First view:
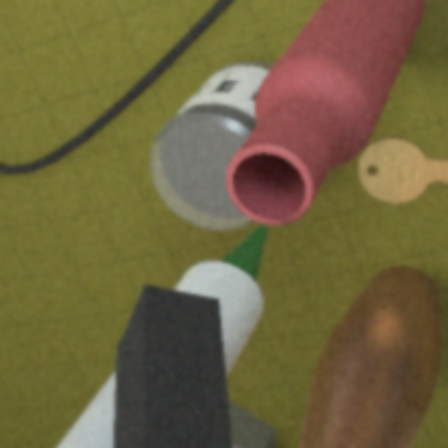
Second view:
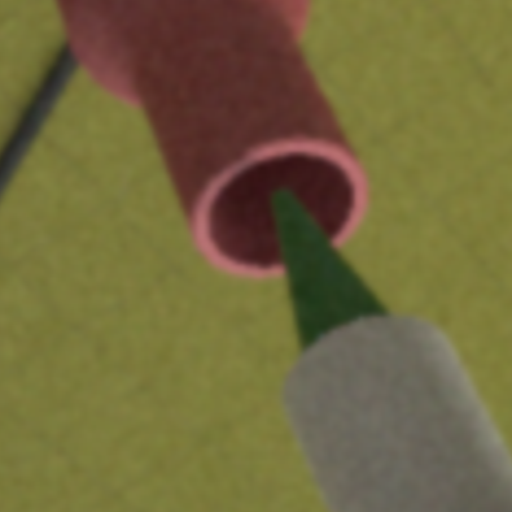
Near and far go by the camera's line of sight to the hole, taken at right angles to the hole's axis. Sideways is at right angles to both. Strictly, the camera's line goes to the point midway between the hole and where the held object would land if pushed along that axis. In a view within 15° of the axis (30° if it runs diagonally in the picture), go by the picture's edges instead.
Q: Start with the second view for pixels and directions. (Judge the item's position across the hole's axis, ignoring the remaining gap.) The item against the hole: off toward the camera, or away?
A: toward the camera

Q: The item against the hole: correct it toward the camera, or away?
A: away

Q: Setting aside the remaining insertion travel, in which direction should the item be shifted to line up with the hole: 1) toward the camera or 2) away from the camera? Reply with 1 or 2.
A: 2
